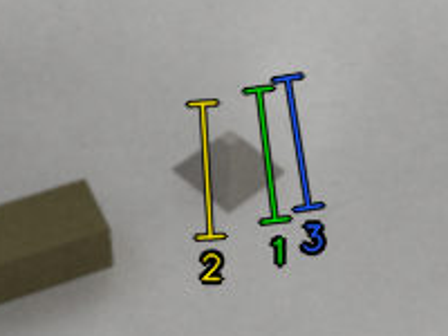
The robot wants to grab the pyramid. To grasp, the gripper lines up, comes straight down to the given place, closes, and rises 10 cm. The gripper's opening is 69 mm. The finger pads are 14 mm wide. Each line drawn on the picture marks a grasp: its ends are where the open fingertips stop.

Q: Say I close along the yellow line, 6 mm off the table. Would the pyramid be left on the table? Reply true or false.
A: true
